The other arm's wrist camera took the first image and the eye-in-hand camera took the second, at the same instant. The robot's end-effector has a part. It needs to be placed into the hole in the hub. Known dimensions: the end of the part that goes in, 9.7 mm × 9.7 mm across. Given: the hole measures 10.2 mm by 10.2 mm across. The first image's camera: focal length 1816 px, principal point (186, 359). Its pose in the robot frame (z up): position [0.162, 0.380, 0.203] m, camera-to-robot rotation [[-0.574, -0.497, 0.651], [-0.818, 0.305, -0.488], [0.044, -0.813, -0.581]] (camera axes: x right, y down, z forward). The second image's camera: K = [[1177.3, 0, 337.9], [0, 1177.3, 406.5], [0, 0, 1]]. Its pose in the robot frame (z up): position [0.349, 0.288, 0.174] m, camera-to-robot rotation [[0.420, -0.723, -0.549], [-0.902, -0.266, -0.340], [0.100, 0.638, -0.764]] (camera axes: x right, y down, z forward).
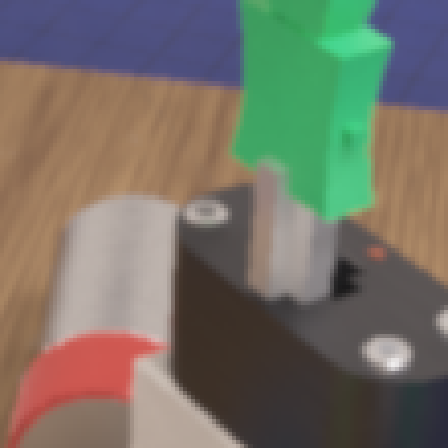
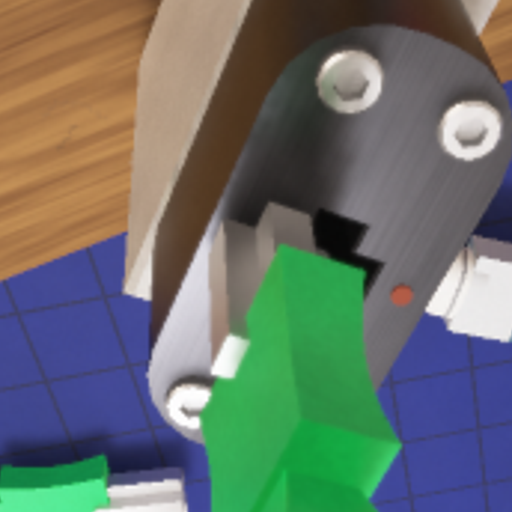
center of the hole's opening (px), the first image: (323, 273)
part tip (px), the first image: (290, 282)
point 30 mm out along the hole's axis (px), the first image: (346, 44)
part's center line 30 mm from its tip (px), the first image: (311, 50)
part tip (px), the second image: (268, 251)
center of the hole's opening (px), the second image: (319, 266)
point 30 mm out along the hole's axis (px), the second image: (357, 502)
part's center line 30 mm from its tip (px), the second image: (292, 489)
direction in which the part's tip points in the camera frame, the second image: [-0.10, -0.64, 0.76]
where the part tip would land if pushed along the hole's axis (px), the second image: (267, 248)
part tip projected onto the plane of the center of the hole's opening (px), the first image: (289, 285)

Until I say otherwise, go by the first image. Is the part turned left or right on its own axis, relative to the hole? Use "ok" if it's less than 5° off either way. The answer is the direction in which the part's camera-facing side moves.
ok

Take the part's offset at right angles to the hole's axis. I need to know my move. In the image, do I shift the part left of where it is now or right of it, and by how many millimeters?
Right of it, 3.8 mm

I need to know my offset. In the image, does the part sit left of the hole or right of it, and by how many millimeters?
Left of it, 3.8 mm

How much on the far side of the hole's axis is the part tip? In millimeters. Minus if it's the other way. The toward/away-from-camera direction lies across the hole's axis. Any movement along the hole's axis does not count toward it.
-3.2

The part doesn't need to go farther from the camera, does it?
Yes, it does.

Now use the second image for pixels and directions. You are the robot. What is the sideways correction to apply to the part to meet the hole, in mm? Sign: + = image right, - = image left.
+4.3 mm
